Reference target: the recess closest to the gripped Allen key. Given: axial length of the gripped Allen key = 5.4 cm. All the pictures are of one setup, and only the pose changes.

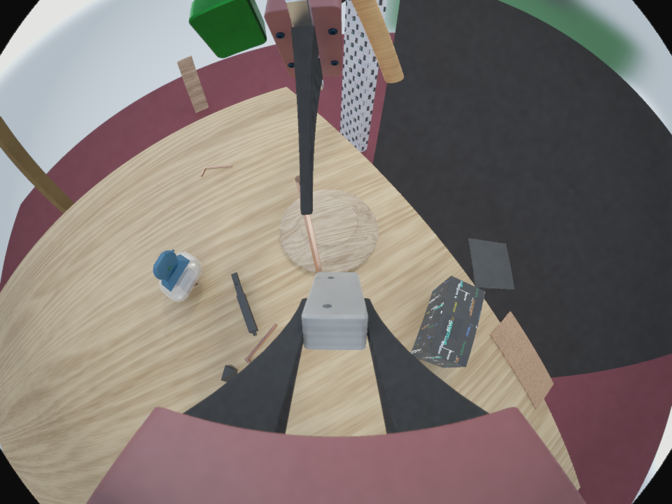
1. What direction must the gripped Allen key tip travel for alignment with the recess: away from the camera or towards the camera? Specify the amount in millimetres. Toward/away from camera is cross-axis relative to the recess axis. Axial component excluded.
away, 1 mm
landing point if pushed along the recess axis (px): (319, 278)

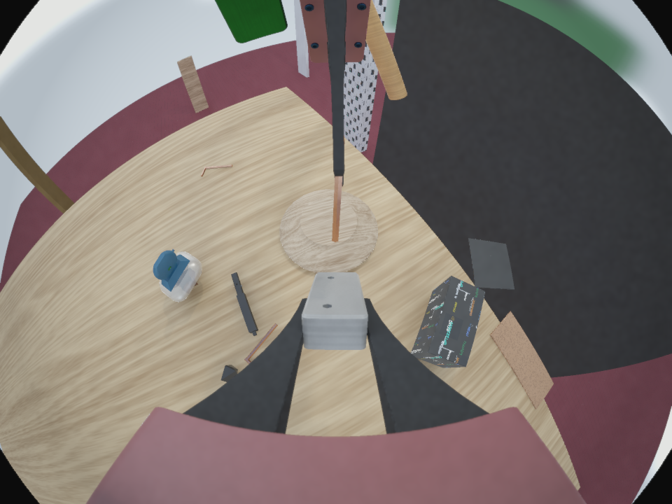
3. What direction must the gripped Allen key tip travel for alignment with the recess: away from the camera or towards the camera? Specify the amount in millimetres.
away, 6 mm
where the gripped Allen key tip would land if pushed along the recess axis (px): (335, 280)

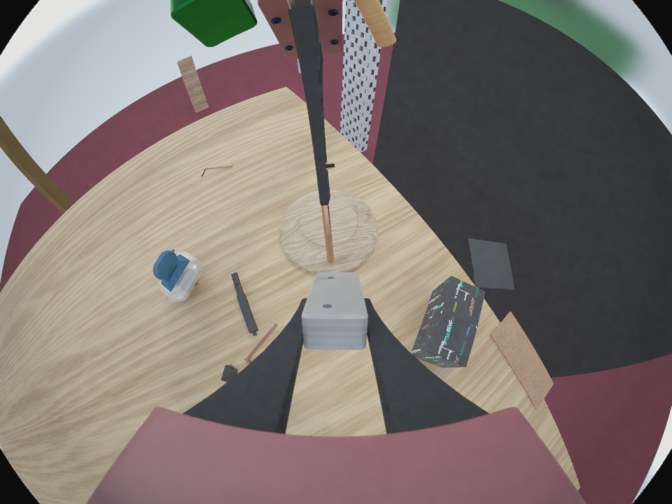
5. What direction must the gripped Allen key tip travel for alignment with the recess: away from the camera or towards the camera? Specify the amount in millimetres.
away, 3 mm
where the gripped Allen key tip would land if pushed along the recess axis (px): (331, 279)
